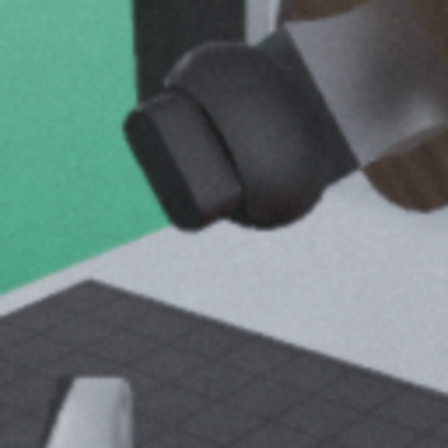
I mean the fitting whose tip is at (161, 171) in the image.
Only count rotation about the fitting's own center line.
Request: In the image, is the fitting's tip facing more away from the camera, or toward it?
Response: Toward
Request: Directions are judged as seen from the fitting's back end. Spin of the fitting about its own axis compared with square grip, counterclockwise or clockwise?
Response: Clockwise
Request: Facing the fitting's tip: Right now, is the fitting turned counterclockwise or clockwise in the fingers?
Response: Counterclockwise
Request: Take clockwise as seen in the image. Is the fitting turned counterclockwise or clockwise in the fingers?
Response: Counterclockwise
